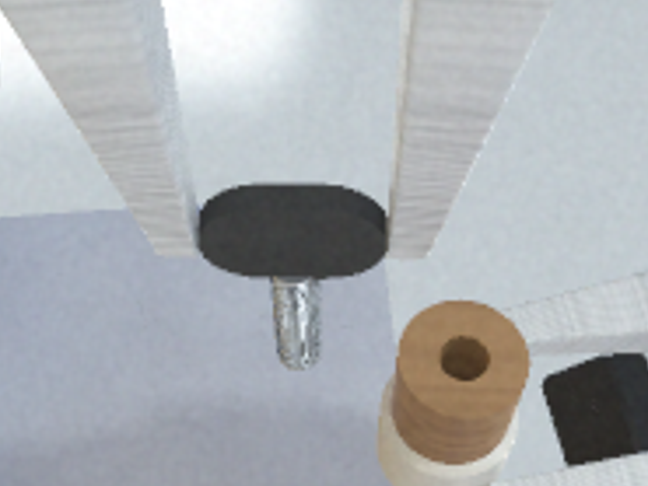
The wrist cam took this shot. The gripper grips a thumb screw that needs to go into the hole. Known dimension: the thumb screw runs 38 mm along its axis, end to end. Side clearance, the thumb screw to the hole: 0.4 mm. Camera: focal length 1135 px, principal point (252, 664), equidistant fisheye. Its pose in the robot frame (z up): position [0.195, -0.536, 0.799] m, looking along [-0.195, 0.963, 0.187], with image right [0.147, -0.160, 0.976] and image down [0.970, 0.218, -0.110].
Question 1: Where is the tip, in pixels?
(299, 352)
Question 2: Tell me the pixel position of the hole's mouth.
(464, 357)
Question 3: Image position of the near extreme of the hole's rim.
(462, 379)
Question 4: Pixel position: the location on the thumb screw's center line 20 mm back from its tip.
(295, 278)
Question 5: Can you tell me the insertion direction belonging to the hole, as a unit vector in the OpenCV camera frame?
[0.06, 0.19, 0.98]
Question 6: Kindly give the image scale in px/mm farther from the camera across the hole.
6.5
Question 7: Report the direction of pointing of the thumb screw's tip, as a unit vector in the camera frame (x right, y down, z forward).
[0.06, 0.19, 0.98]
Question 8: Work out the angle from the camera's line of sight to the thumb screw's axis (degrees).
26.6
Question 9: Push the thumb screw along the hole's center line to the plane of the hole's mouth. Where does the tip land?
(299, 352)
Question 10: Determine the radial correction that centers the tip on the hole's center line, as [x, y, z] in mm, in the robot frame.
[4.2, -4.9, 21.3]
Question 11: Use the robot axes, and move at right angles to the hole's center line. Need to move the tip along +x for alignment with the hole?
Yes
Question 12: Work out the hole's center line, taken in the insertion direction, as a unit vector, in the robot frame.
[0.00, 0.97, 0.22]
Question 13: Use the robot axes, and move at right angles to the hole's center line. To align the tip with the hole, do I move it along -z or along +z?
+z
